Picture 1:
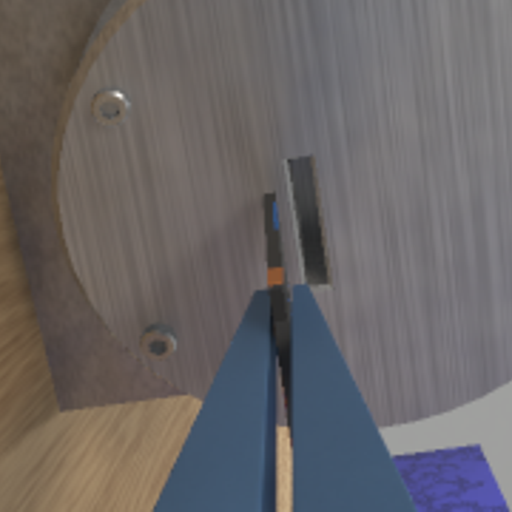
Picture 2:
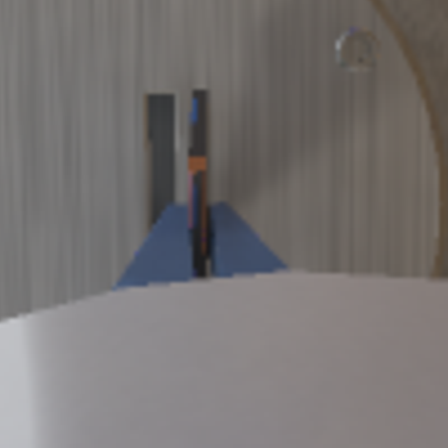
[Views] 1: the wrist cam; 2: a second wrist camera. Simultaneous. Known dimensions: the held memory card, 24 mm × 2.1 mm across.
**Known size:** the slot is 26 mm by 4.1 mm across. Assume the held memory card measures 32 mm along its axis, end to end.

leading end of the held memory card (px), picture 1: (279, 265)
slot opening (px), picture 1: (308, 225)
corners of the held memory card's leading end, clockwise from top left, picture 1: (263, 193), (275, 191), (295, 336), (283, 338)
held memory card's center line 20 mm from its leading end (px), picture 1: (284, 328)
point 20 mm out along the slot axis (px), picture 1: (316, 317)
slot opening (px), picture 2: (163, 179)
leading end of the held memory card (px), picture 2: (201, 166)
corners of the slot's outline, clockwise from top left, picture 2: (147, 94), (174, 93), (178, 263), (151, 264)
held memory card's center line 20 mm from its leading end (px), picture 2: (199, 220)
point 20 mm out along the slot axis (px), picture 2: (164, 193)
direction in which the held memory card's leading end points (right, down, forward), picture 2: [0.03, -0.40, 0.91]
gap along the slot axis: 5.5 mm
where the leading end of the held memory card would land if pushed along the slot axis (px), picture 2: (200, 163)
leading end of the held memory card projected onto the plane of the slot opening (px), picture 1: (278, 242)
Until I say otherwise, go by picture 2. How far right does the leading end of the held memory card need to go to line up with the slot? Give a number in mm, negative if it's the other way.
-5.6
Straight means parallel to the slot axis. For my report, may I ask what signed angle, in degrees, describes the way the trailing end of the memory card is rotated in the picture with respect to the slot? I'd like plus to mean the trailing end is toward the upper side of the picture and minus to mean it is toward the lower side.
-16.5°
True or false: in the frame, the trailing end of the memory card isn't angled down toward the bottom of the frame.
False
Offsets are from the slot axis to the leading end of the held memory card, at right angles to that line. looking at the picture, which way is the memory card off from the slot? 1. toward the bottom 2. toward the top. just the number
2
